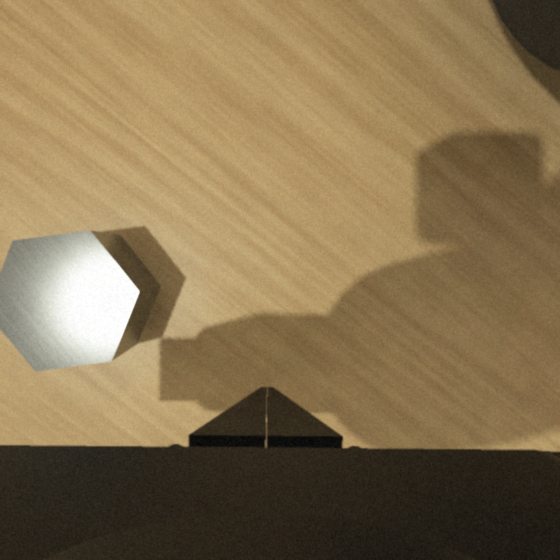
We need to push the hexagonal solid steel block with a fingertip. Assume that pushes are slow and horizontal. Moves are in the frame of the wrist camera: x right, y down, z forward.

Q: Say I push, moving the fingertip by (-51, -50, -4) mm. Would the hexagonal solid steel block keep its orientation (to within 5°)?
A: No.

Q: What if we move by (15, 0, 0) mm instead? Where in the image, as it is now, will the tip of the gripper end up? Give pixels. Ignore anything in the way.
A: (308, 393)
